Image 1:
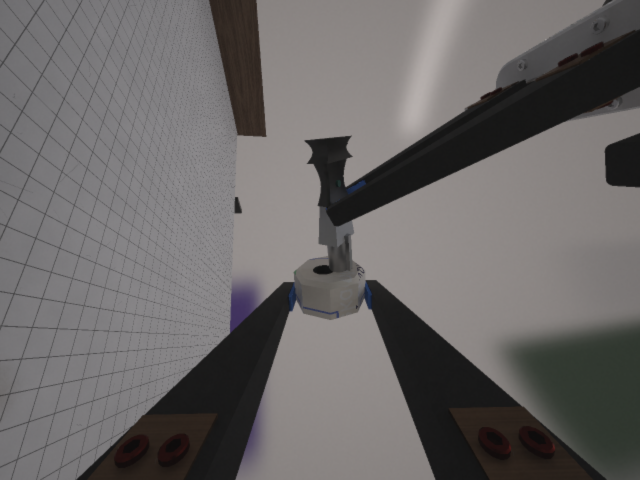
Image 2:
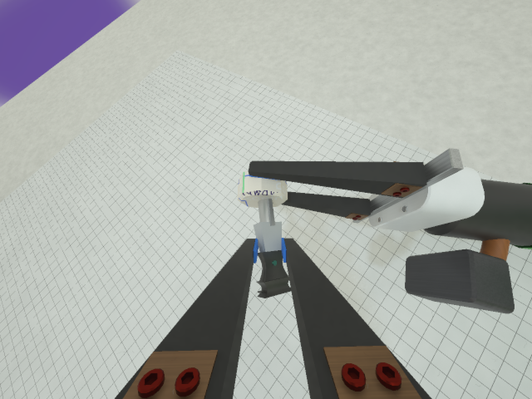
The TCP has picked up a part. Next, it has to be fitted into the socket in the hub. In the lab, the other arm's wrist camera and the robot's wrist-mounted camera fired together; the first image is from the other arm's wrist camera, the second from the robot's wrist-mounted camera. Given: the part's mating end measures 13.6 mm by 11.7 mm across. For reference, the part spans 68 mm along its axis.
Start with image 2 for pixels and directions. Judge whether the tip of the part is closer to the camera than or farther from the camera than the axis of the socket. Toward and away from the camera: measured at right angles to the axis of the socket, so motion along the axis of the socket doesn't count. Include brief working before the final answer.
Image 2: tip at (265, 201), socket at (265, 203)
Image 1: tip at (339, 267), socket at (323, 269)
Let g be the gap along the axis, d the offset away from image 2's camera, and s the offset to the right in image 2
s ≈ -0.6 mm
In image 2 it looks -1.7 mm out along the axis: 0.95 g + 0.32 d = -1.7
In image 1 it looks 9.0 mm across the axis (right is positive): -1.0 d - 0.05 s = 9.0
Solving: g = 1.2 mm, d = -9.0 mm
Answer: closer
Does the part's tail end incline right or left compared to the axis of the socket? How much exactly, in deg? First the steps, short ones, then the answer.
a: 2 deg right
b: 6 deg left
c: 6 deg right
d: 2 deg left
Tip at (265, 201)
50 mm back along its center line: (272, 266)
If it were straight, that would be at (265, 266)
The difference has a component of 7.6 px right
At about 1.38 px/mm, that's 7.6 / 1.38 = 5.5 mm
Its tail end leans asin(5.5 / 50) = 6° that way, so its tip points left
Answer: c
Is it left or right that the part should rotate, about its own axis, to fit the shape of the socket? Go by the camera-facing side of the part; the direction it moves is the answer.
left
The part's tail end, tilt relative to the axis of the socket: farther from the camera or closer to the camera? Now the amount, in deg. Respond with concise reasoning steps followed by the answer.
If it were straight, the part would be seen about 71° from end-on
It's seen about 74° from end-on
Its tail end leans 74 - 71 = 3° farther from the camera, so its tip points closer to the camera
Answer: farther, 3 deg
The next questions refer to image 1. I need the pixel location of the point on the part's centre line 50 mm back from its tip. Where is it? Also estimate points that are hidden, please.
(332, 178)
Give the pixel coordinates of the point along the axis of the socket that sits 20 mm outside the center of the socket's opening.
(322, 236)
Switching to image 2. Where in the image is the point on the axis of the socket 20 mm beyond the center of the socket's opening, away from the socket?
(265, 226)
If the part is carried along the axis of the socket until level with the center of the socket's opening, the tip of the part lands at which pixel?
(265, 199)
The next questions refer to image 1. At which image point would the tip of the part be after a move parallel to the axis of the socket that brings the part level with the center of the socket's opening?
(339, 269)
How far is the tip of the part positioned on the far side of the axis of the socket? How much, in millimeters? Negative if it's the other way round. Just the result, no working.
0.5
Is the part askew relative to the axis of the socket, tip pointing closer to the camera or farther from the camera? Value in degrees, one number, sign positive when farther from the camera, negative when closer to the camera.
6
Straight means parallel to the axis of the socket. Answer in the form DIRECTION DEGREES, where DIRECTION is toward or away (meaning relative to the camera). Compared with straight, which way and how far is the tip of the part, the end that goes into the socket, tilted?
away 6
